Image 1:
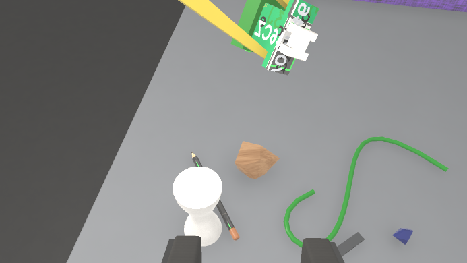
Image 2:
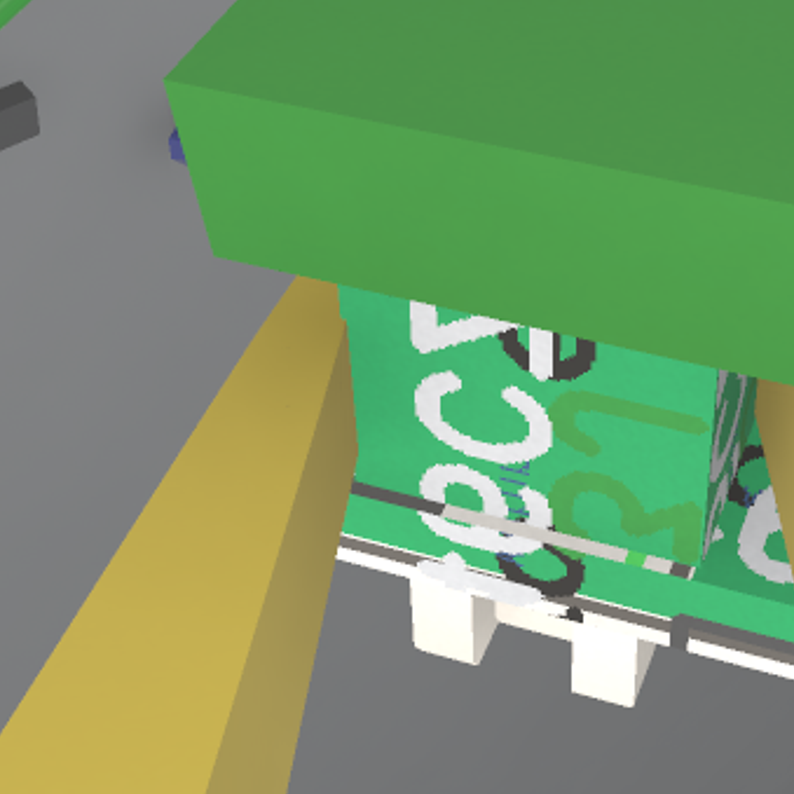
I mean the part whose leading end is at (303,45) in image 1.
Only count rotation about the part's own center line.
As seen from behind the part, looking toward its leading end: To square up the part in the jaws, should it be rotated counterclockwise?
Yes
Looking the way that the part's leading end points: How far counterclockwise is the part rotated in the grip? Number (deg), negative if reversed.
-18.5
